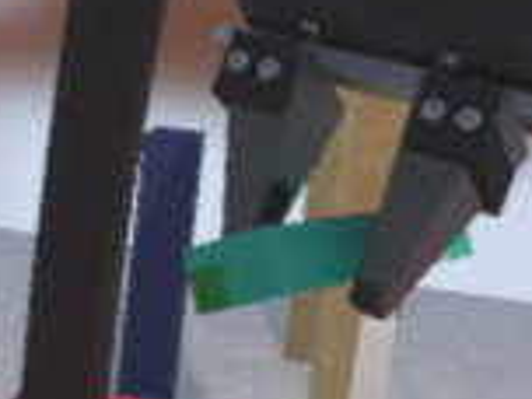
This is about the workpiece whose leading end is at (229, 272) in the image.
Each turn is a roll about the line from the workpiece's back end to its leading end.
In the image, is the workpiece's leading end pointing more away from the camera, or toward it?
Toward
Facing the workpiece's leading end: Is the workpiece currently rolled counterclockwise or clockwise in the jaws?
Counterclockwise
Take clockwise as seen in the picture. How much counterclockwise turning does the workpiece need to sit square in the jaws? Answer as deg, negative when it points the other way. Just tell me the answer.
-30
